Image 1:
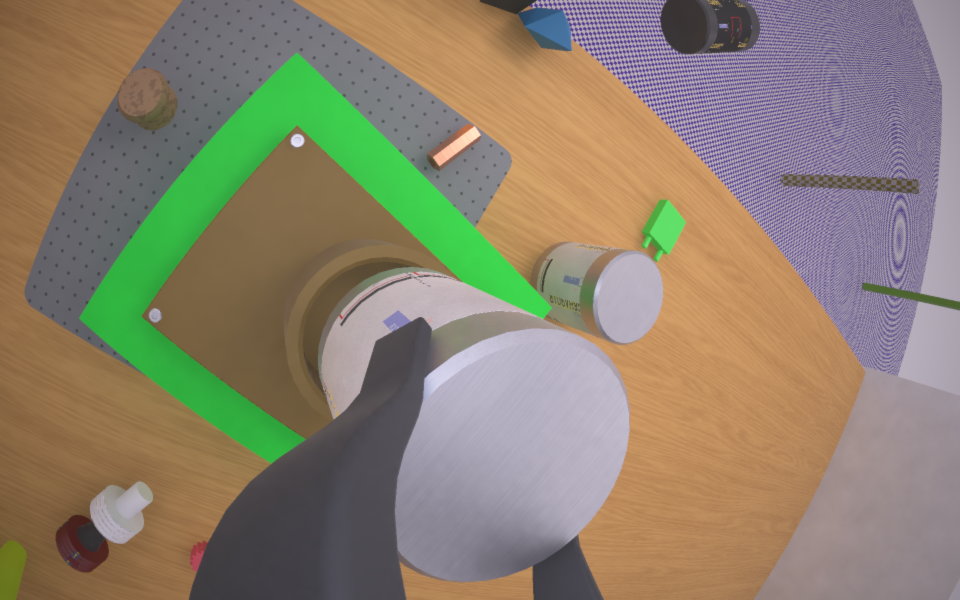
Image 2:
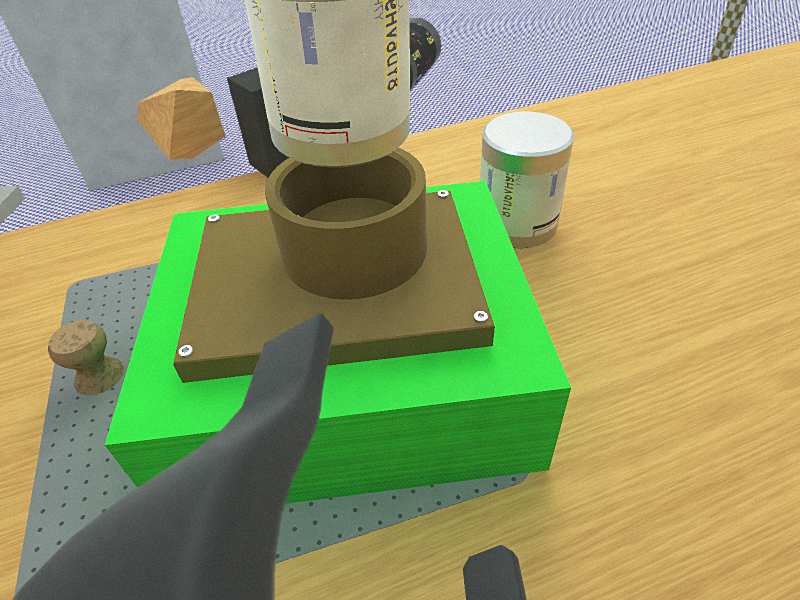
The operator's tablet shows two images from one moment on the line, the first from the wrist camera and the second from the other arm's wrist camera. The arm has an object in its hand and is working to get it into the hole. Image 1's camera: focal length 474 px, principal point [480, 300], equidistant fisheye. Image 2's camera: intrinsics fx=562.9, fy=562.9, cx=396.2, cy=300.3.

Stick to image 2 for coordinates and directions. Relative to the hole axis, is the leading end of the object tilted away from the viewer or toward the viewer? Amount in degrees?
Away, 1°

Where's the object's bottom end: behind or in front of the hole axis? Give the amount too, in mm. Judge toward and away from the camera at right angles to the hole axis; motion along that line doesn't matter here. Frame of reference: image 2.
Behind, 3.1 mm

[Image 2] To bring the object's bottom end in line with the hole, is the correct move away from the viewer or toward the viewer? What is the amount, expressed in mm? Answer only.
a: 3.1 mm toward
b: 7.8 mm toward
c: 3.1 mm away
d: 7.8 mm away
a

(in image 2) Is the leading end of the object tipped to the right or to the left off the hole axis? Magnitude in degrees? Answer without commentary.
Left, 2°

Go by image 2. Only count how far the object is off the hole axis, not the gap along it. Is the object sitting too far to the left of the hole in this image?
No

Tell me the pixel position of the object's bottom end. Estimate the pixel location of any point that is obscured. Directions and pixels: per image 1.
[406, 354]

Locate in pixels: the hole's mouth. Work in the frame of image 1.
[383, 343]

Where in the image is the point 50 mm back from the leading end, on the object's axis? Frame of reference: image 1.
[460, 414]

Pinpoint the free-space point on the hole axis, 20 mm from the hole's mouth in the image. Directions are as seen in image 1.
[396, 357]

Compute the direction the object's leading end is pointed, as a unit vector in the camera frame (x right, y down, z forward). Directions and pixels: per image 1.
[-0.42, -0.21, 0.88]

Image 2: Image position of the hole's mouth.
[345, 180]

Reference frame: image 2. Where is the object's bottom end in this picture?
[341, 132]

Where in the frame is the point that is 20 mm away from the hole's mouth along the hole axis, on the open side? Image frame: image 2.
[340, 142]

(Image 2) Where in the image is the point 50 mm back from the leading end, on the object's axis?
[330, 17]

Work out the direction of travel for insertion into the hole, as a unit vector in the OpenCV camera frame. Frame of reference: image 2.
[0.05, 0.72, 0.70]

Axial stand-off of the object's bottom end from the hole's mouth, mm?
23.2 mm

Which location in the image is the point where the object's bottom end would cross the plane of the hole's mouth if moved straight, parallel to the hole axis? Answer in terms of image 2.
[346, 176]

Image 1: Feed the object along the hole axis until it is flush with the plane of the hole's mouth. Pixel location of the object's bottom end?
[390, 338]

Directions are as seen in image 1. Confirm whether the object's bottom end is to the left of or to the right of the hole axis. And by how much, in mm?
Right, 2.8 mm

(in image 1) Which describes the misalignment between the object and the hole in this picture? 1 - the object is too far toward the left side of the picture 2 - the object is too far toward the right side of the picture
2

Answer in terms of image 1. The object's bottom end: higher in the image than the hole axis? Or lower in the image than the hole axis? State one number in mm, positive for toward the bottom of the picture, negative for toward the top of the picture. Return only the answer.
-1.6

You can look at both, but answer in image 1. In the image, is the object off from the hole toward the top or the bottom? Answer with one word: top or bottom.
top
